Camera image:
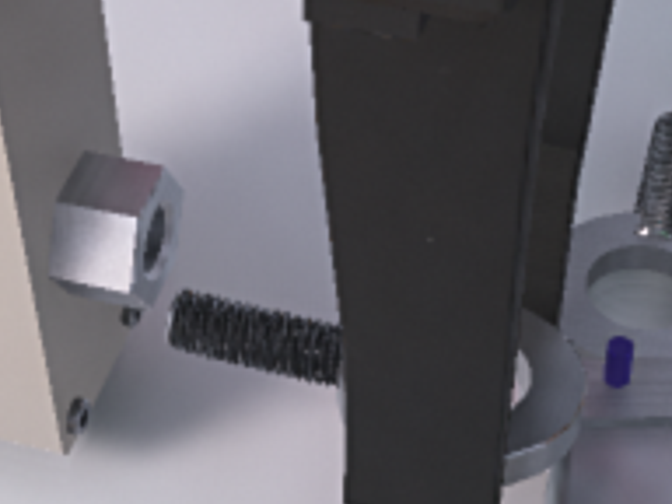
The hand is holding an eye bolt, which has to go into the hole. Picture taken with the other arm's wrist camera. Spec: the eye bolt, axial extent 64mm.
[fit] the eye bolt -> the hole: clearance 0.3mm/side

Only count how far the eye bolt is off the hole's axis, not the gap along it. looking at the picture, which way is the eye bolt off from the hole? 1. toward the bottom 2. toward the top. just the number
1
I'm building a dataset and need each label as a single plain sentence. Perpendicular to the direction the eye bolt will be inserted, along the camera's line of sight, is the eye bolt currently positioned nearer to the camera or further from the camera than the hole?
It is positioned further from the camera.
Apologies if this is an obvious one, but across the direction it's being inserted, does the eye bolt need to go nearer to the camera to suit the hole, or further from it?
nearer
